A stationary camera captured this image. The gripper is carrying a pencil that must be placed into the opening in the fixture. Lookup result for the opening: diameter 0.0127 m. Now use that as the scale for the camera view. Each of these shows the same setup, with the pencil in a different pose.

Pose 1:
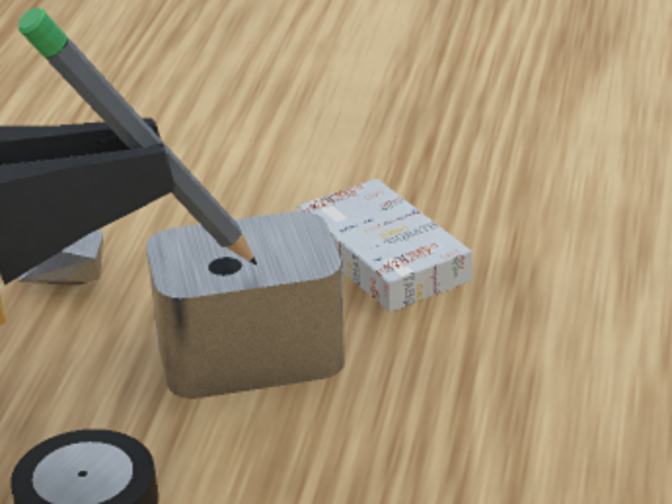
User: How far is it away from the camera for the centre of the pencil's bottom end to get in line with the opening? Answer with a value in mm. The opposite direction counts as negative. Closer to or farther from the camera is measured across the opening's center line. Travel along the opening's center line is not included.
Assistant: 5
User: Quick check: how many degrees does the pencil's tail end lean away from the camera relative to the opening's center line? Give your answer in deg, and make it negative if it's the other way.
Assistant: -13
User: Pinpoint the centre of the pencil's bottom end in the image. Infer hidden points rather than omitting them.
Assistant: [256, 264]
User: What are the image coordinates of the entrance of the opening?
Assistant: [225, 266]

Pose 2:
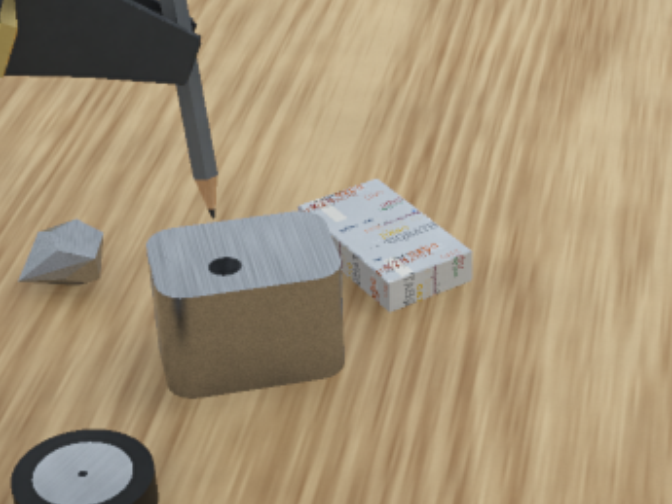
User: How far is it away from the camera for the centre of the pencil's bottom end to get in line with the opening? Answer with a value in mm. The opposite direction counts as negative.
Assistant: -1
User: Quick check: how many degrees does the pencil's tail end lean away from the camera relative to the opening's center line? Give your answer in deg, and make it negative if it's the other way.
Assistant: 5
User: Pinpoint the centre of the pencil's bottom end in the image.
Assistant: [213, 218]
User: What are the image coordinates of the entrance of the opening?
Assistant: [225, 266]

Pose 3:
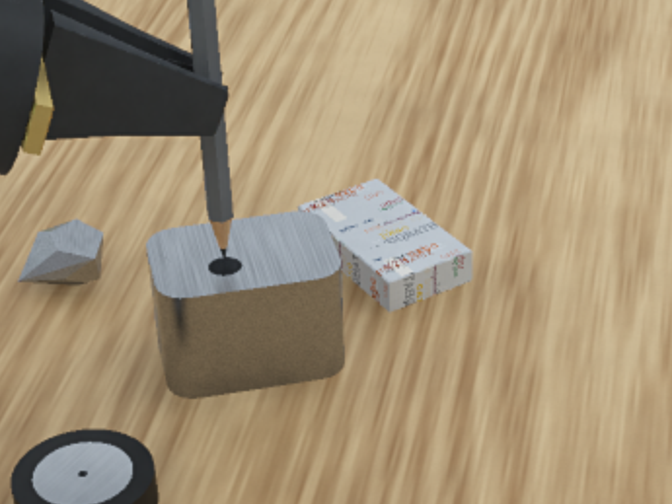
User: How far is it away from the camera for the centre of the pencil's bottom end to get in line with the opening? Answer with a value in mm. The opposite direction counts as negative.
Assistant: 0
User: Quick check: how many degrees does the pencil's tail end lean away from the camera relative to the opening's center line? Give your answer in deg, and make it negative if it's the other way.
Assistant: 0
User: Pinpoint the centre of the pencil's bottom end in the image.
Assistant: [224, 256]
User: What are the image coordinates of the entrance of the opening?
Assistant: [225, 266]

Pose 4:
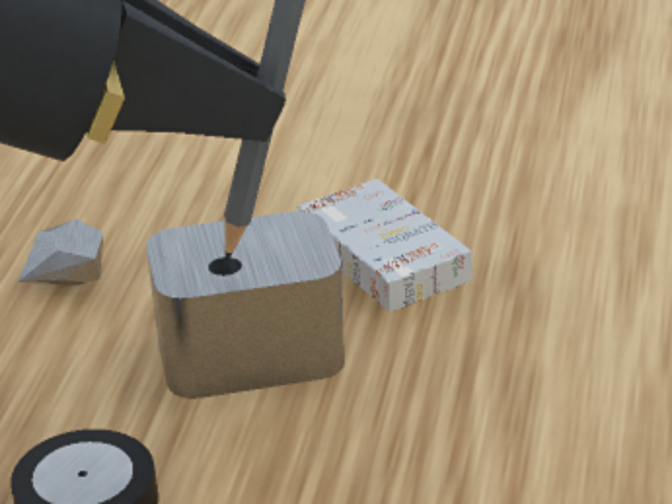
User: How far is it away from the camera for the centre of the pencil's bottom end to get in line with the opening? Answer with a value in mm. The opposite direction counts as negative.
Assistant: 4
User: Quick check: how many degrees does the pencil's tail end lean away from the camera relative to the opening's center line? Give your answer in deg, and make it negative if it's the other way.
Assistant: 1
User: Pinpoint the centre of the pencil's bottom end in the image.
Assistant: [226, 261]
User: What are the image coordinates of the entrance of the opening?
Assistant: [225, 266]

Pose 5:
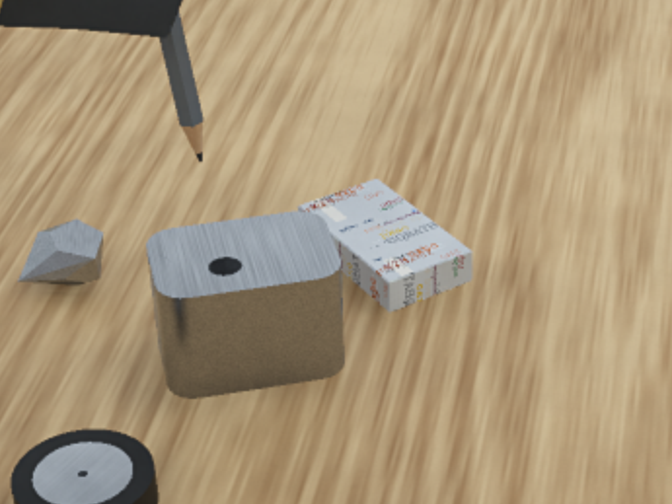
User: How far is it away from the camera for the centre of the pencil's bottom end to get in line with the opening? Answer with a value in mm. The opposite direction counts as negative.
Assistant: -28
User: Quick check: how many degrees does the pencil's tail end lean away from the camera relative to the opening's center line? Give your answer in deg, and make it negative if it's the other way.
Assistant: -1
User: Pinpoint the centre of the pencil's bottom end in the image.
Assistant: [200, 161]
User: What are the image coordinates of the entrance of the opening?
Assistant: [225, 266]

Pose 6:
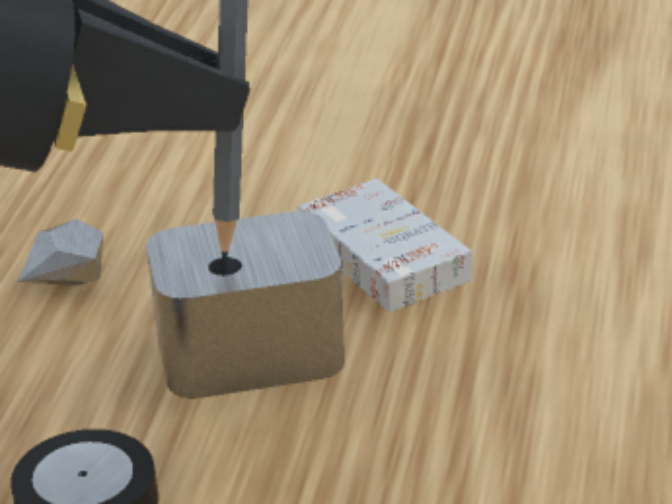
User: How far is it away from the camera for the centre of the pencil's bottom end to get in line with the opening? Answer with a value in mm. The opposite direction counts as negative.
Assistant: 1
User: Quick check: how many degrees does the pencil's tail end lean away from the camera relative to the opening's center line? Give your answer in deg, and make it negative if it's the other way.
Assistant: 8
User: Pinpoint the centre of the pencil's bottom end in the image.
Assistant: [224, 260]
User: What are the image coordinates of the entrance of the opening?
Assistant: [225, 266]
